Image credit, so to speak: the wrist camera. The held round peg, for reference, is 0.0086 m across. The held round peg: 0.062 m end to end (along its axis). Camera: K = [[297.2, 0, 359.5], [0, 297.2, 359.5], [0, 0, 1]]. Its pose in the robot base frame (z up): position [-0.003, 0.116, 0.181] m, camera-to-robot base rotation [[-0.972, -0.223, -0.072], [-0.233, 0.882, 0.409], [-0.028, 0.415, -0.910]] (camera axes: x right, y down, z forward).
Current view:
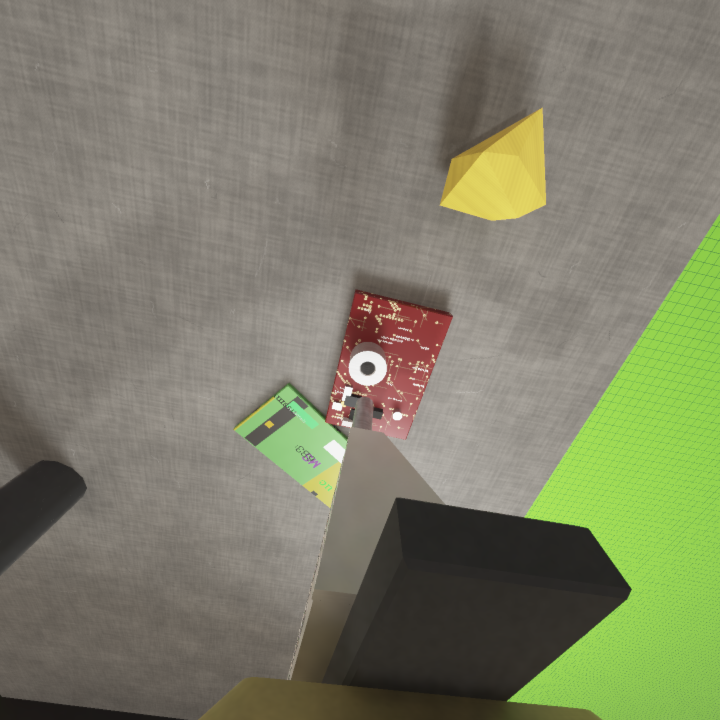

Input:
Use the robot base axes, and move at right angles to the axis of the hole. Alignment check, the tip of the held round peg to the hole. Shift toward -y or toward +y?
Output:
-y
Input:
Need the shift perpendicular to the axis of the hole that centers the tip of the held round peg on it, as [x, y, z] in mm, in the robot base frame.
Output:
[-0.6, -2.7, 0.0]
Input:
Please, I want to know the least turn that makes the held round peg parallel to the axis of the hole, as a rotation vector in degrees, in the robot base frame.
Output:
[-4, -4, 0]
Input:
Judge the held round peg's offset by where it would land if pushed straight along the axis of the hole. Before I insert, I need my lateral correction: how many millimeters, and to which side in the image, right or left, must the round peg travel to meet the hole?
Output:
1.2 mm, right
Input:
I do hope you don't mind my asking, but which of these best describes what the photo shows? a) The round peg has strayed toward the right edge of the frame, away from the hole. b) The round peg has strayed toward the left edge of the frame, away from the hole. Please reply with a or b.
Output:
b
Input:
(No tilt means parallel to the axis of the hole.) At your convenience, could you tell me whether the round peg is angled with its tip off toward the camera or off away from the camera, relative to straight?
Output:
Away
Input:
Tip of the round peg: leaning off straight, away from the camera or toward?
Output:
Away
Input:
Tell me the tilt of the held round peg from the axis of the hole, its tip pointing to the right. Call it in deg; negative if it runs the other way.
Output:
3
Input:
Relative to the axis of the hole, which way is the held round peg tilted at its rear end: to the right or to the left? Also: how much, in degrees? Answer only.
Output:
left, 3°
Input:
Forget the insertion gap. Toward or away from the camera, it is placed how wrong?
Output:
Too far away from the camera
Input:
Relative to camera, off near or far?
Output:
Far
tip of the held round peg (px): [364, 404]
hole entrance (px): [367, 368]
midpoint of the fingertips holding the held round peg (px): [362, 448]
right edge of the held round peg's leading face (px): [373, 405]
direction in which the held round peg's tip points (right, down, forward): [0.08, -0.33, 0.94]
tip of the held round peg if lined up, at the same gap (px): [367, 400]
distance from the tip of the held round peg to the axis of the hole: 2.8 mm
